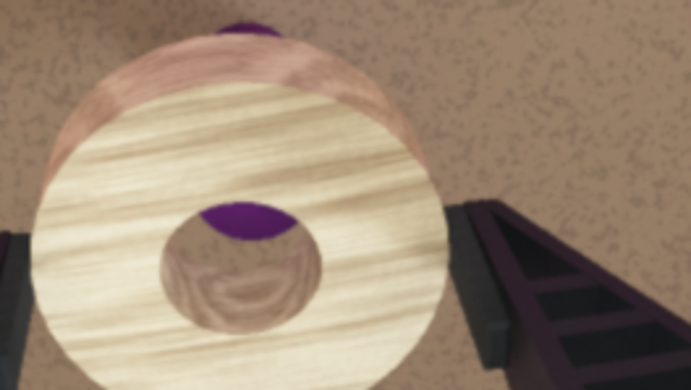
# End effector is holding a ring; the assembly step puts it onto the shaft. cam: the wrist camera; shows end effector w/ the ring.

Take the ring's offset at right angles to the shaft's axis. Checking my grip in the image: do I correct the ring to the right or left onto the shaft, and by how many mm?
Right, 2 mm
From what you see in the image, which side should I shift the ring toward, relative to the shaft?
The right
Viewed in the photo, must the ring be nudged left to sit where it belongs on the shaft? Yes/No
No
